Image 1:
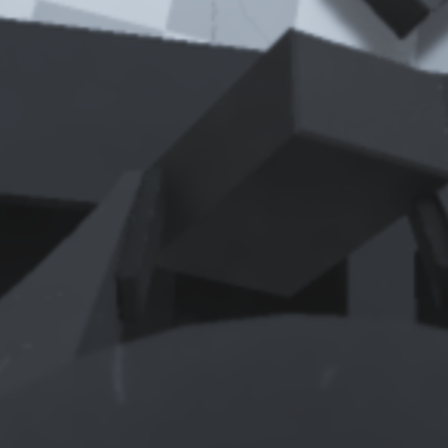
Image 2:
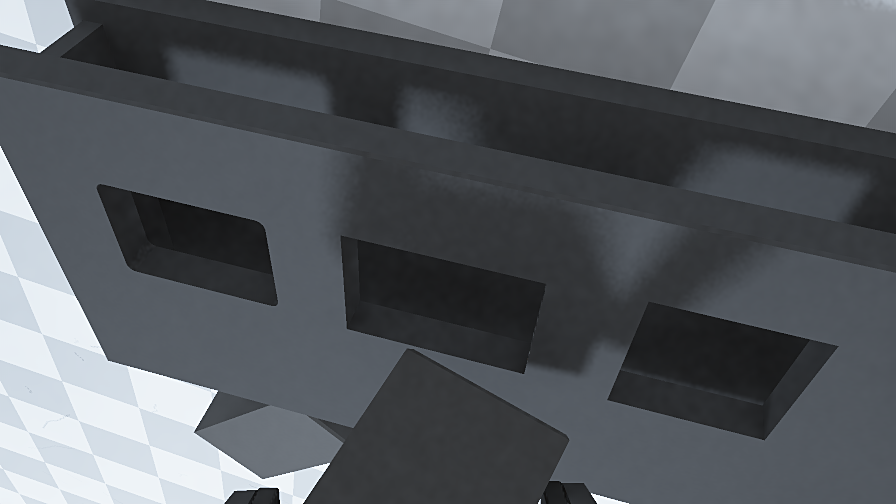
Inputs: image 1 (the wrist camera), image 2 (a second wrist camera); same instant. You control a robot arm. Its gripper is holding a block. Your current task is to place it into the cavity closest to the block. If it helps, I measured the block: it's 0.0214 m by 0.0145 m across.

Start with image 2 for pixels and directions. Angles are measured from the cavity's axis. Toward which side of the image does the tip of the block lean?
Right

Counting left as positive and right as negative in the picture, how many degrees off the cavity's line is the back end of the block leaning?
14°

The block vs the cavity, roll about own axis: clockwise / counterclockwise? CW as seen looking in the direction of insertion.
Clockwise

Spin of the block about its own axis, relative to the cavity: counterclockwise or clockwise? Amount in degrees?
2° clockwise

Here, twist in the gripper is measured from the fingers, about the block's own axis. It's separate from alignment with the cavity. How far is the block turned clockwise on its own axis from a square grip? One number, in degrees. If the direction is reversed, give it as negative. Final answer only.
1

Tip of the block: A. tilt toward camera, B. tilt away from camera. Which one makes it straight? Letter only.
B

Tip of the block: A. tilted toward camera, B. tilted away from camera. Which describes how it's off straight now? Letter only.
A

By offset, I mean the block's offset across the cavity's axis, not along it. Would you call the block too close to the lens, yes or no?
No

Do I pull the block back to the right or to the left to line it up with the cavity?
left
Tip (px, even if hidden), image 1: (218, 232)
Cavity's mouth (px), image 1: (263, 291)
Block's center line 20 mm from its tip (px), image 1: (293, 169)
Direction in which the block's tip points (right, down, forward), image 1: [-0.48, 0.57, 0.66]
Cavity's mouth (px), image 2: (437, 308)
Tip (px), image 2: (484, 408)
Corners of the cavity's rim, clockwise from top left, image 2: (340, 235), (546, 284), (524, 374), (346, 329)
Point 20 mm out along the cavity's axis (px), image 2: (389, 443)
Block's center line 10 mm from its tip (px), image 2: (443, 479)
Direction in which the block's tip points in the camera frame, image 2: [0.51, -0.74, 0.45]
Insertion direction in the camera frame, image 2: [0.25, -0.68, 0.68]
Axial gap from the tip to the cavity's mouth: 9.3 mm
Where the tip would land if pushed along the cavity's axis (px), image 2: (499, 350)
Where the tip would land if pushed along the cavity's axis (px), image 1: (204, 247)
